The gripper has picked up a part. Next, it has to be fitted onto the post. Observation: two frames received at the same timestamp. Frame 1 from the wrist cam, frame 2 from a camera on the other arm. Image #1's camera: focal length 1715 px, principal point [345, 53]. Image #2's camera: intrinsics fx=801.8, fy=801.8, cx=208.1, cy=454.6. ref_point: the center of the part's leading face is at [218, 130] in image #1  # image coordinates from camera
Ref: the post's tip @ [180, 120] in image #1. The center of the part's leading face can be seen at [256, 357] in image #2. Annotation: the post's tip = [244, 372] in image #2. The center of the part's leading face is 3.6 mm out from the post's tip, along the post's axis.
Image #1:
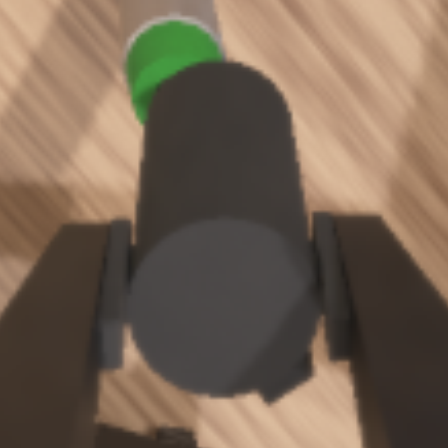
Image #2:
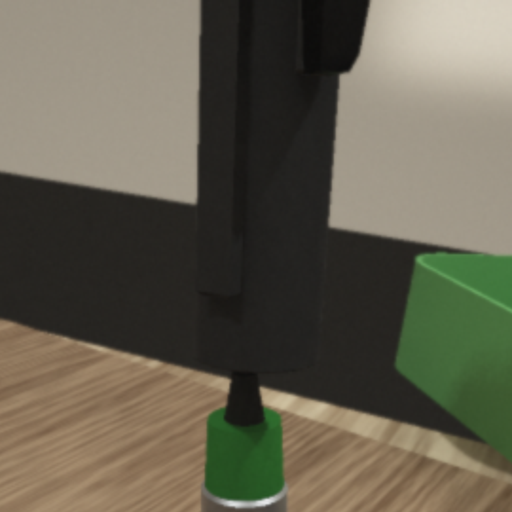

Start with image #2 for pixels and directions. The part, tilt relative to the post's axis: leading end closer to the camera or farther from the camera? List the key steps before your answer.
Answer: If it were straight, the part would be seen about 72° from end-on
It's seen about 76° from end-on
Its rear end leans 76 - 72 = 4° farther from the camera, so its leading end points closer to the camera
=> Closer
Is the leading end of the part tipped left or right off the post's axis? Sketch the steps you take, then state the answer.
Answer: Leading end at [256, 357]
30 mm back along its center line: [266, 132]
If it were straight, that would be at [258, 132]
The difference has a component of 8.3 px right
At about 7.78 px/mm, that's 8.3 / 7.78 = 1.1 mm
Its rear end leans asin(1.1 / 30) = 2° that way, so its leading end points left
=> Left
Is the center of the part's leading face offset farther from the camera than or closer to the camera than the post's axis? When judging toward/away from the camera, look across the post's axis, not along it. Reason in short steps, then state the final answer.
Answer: Image #2: leading end at [256, 357], post at [244, 372]
Image #1: leading end at [218, 130], post at [180, 120]
Let g be the gap along the axis, d the offset away from image #2's camera, and s the offset to the right in image #2
s ≈ 1.7 mm
In image #2 it looks 2.1 mm out along the axis: 0.95 g + 0.33 d = 2.1
In image #1 it looks 4.3 mm across the axis (right is positive): -0.88 d + 0.47 s = 4.3
Solving: g = 3.6 mm, d = -4.0 mm
=> Closer
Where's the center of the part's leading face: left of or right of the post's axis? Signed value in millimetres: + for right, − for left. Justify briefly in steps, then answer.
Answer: Leading end at [256, 357], post at [244, 372]
Gap along the axis ≈ 3.6 mm
Pushed straight on, it lands at [255, 381]
Its miss has a component of 11.5 px right
Scale that way ≈ 6.79 px/mm
Offset = 11.5 / 6.79 = 1.7 mm
=> 1.7
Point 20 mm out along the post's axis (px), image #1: [189, 189]
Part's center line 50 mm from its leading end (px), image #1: [224, 309]
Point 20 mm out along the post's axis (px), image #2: [244, 236]
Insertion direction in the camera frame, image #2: [0.02, 0.91, 0.42]
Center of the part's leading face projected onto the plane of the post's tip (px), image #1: [216, 119]
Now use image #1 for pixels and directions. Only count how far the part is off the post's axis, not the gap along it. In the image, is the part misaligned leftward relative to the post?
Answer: No
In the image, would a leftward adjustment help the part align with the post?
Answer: Yes
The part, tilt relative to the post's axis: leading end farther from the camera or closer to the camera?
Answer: Farther
